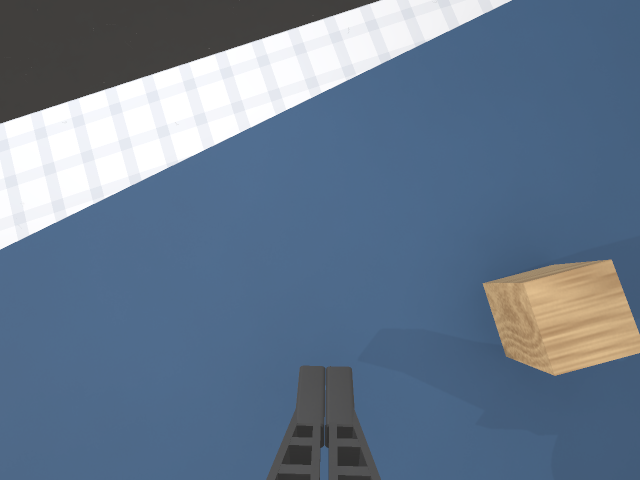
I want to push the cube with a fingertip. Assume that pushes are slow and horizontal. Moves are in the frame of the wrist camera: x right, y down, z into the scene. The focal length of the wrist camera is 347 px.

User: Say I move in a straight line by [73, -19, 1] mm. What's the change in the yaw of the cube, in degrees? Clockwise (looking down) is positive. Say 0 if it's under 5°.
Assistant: 0
